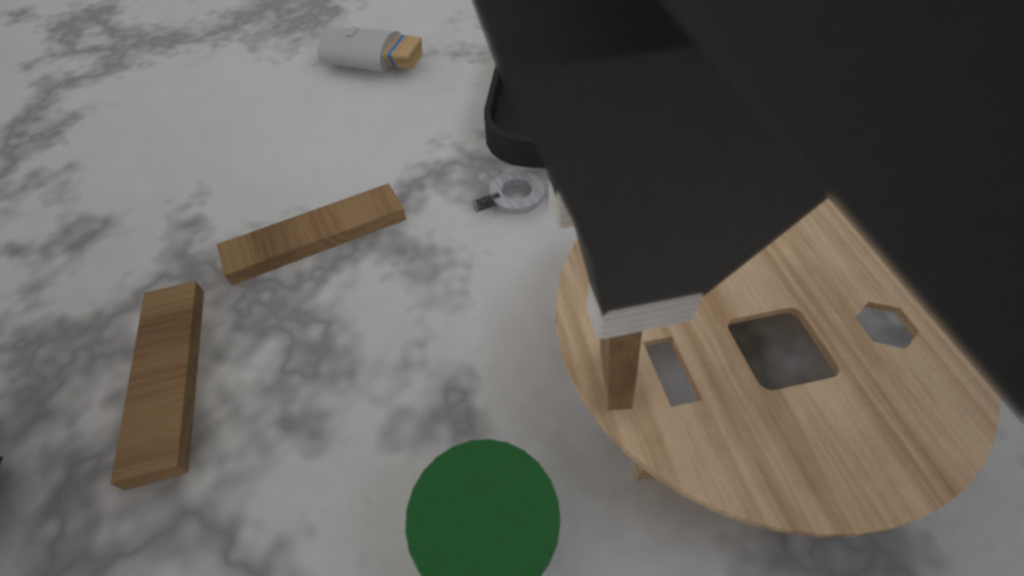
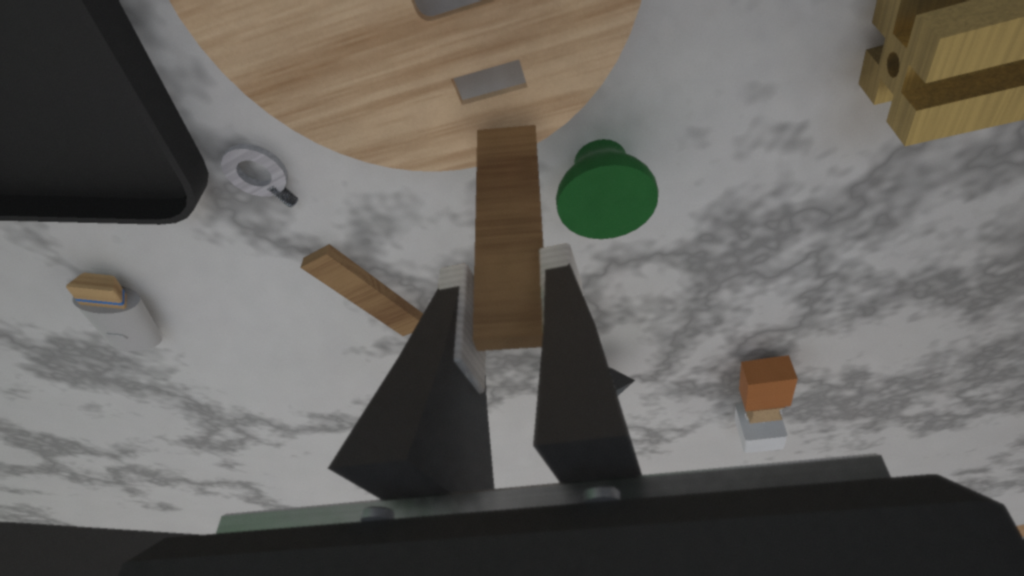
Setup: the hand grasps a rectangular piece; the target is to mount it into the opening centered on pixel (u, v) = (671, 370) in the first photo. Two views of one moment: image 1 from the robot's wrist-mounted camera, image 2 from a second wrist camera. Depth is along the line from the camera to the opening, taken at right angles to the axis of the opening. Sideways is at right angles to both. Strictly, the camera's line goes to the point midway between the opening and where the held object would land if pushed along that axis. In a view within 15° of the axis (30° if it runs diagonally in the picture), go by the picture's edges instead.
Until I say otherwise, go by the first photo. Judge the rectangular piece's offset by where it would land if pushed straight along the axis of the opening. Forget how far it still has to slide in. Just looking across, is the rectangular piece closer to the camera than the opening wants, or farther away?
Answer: closer

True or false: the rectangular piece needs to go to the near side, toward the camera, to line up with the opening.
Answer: False

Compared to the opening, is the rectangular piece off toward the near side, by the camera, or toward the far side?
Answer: Toward the near side, 9.0 mm.

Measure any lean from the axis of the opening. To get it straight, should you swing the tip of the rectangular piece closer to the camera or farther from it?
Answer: closer

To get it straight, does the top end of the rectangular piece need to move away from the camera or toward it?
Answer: Away

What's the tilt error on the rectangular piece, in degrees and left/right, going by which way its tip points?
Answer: 5° right

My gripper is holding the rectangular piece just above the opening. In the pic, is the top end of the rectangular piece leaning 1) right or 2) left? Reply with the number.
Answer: 2

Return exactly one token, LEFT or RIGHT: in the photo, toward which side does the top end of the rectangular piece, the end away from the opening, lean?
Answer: LEFT

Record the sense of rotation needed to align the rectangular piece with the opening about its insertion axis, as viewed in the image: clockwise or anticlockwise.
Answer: anticlockwise

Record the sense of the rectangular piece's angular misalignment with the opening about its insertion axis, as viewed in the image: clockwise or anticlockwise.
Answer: clockwise

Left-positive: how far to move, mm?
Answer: -11.4 mm

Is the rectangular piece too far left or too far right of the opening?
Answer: left

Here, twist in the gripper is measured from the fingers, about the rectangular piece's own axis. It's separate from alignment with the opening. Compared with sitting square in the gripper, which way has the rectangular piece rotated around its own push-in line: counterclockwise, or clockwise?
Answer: It has rotated clockwise, by 11 degrees.

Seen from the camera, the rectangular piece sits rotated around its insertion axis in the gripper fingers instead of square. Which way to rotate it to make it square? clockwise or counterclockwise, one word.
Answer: counterclockwise
